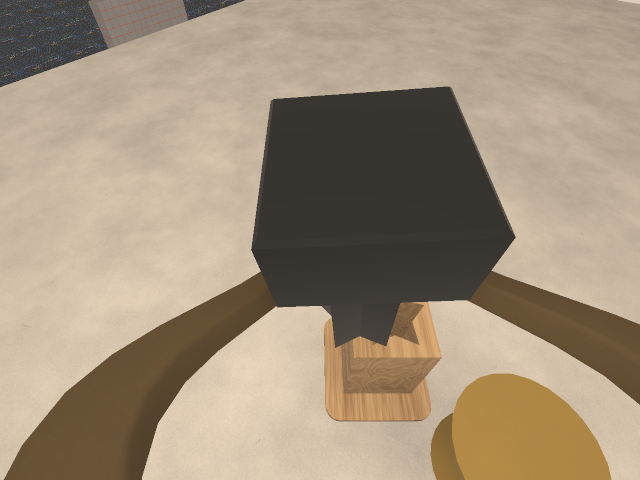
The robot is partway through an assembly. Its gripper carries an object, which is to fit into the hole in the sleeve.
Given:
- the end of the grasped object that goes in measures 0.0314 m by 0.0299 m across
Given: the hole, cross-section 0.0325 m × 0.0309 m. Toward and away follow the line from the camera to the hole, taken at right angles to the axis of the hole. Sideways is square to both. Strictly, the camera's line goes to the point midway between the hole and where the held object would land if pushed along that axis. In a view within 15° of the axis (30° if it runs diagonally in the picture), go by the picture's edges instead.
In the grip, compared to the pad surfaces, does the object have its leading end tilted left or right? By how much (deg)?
right, 2°
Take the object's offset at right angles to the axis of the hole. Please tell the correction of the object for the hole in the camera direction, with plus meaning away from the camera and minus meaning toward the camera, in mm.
+12.8 mm
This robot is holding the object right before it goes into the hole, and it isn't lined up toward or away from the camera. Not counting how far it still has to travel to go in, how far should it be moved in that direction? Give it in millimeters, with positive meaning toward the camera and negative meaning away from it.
-12.8 mm
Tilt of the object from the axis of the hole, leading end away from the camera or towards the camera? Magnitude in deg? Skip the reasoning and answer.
away, 7°
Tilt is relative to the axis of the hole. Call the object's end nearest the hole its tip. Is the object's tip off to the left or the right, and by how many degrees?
The right, 3°
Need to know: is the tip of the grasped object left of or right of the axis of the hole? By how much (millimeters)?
left, 13.4 mm
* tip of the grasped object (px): [357, 314]
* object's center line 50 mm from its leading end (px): [362, 246]
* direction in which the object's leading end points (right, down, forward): [0.07, 0.57, 0.82]
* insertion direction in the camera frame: [-0.03, 0.64, 0.77]
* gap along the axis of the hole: 13.8 mm
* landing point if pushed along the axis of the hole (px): [354, 328]
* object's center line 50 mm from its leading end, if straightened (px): [378, 232]
